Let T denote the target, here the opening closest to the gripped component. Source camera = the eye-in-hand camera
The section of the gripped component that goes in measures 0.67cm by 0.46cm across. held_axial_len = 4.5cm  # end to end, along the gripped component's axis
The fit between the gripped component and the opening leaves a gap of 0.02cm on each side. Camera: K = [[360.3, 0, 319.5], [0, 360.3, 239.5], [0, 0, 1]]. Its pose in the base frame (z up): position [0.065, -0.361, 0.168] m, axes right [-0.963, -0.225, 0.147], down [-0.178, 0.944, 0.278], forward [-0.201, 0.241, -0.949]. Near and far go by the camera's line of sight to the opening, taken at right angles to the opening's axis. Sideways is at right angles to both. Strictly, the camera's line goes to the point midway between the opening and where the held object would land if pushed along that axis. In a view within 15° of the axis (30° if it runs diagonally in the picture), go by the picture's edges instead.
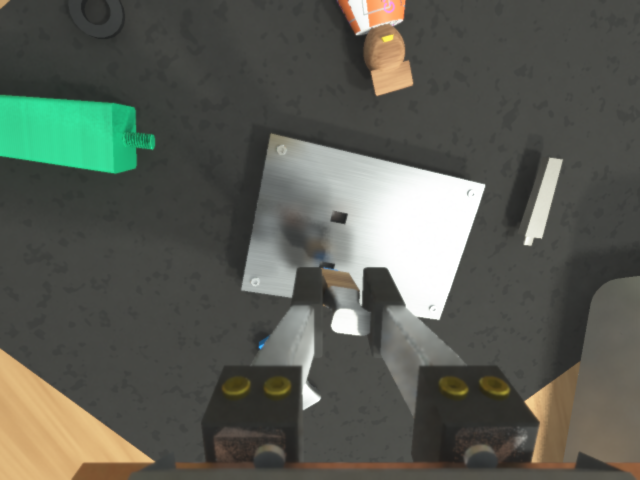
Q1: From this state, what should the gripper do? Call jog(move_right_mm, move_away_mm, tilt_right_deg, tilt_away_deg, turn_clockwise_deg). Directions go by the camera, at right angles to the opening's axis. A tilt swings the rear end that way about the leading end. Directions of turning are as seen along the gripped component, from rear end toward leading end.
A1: jog(-0.1, -0.1, 0, 0, 0)
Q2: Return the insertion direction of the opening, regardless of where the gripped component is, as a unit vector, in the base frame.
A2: [0.00, 0.00, -1.00]
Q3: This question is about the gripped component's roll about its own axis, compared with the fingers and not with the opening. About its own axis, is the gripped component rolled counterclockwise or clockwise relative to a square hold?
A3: Clockwise
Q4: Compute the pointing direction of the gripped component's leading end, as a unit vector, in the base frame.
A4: [0.00, 0.00, -1.00]
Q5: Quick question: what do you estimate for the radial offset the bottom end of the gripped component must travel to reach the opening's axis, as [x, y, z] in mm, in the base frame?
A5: [0.1, 0.0, 0.0]
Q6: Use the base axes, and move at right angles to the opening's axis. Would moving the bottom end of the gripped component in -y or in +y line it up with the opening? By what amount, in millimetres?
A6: 0.0 mm
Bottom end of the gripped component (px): (329, 273)
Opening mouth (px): (326, 267)
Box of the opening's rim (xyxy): [318, 261, 335, 273]
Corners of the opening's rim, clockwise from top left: (320, 261), (335, 263), (332, 273), (318, 271)
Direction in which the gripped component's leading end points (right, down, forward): [-0.15, -0.28, 0.95]
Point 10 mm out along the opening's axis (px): (330, 275)
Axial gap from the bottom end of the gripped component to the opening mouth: 6.9 mm
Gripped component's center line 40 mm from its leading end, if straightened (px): (349, 315)
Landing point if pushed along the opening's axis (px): (326, 267)
